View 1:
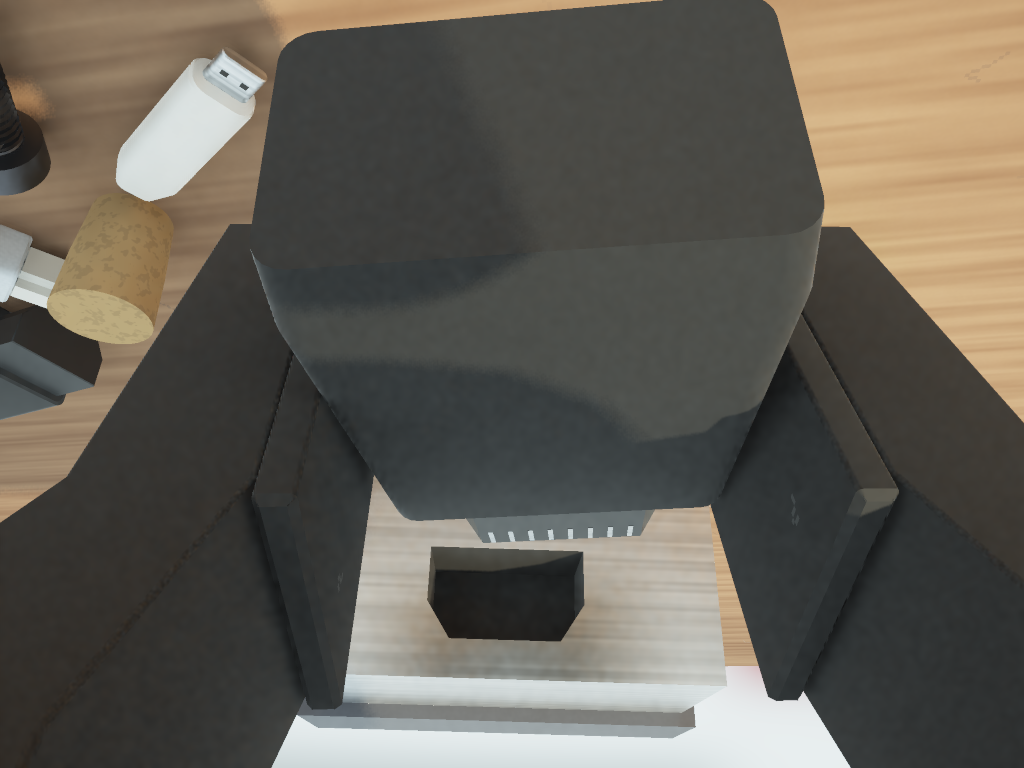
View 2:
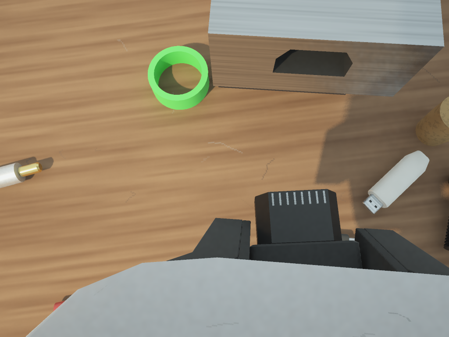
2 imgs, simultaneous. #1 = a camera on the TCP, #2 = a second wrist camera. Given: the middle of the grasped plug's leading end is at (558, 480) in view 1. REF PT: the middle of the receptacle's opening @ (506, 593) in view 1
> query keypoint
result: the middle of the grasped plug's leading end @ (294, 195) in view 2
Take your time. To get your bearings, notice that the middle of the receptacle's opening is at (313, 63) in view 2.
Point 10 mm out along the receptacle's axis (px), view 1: (507, 575)
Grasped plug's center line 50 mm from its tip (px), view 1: (528, 150)
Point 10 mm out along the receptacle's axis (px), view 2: (312, 92)
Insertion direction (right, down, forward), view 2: [0.07, -0.97, 0.23]
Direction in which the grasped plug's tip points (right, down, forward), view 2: [-0.04, -0.96, 0.27]
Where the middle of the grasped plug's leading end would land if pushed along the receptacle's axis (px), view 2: (298, 65)
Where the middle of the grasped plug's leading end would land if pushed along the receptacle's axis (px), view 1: (535, 585)
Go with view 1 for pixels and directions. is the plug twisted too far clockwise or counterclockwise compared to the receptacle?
counterclockwise
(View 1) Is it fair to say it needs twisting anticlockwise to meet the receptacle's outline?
No
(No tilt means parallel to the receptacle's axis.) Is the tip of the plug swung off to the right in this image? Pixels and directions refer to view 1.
Yes.
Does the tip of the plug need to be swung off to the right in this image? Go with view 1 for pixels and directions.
No.
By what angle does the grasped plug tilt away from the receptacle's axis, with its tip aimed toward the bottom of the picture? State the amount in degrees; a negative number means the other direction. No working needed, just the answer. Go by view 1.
-2
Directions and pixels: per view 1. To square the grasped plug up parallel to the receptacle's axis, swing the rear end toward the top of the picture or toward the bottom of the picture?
Up
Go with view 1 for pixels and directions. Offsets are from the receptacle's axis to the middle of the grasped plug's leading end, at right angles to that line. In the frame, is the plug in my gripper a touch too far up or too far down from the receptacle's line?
up
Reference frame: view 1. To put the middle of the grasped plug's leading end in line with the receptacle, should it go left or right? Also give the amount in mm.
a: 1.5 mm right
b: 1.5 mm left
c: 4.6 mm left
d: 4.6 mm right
c
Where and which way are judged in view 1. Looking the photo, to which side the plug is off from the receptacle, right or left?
Right
